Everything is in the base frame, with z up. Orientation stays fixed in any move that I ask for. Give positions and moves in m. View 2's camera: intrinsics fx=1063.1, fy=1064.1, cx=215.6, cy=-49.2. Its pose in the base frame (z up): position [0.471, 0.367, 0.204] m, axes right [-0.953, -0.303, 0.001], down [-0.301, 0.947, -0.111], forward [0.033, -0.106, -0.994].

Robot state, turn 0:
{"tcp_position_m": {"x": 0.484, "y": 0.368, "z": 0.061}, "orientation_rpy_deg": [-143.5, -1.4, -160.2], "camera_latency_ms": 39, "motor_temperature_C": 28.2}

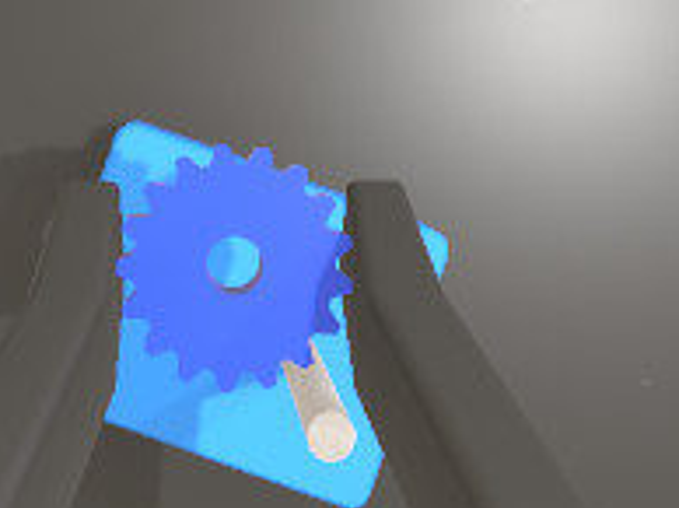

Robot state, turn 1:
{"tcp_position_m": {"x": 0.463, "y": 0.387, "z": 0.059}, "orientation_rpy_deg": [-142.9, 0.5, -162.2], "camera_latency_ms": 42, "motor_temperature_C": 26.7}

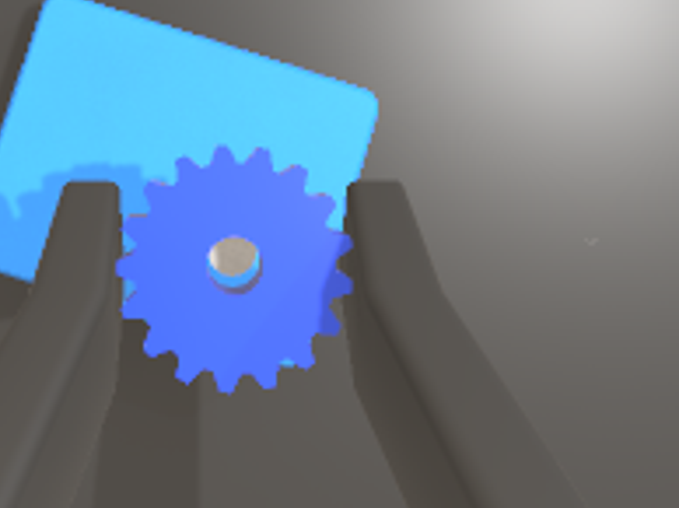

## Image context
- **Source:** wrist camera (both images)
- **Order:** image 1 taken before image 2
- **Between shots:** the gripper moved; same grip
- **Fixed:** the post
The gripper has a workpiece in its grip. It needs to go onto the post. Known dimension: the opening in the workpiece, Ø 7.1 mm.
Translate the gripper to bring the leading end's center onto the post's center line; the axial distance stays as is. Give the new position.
{"x": 0.463, "y": 0.386, "z": 0.059}
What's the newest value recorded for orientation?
[-142.9, 0.5, -162.2]
